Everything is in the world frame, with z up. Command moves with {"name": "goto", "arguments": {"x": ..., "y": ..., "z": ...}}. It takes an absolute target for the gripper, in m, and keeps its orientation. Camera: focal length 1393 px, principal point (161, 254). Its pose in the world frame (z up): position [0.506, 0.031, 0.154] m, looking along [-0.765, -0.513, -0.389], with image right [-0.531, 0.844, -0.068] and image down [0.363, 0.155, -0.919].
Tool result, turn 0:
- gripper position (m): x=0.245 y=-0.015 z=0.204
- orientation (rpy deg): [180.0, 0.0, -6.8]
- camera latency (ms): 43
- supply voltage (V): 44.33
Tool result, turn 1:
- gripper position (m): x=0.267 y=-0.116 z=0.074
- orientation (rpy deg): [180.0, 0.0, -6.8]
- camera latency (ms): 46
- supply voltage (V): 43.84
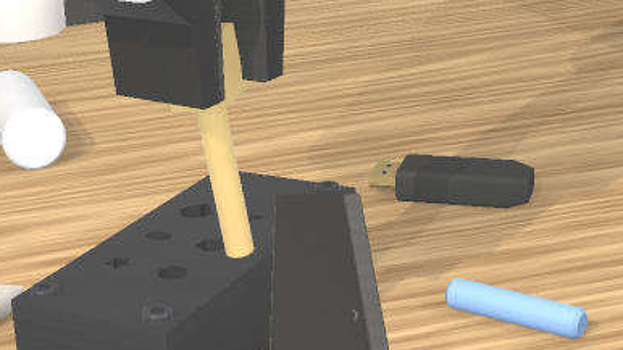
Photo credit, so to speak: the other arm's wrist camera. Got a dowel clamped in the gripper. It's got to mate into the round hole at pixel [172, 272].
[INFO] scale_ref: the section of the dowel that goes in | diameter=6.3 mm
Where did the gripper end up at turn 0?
x=0.245 y=-0.015 z=0.204
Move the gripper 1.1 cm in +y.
{"name": "goto", "arguments": {"x": 0.267, "y": -0.105, "z": 0.074}}
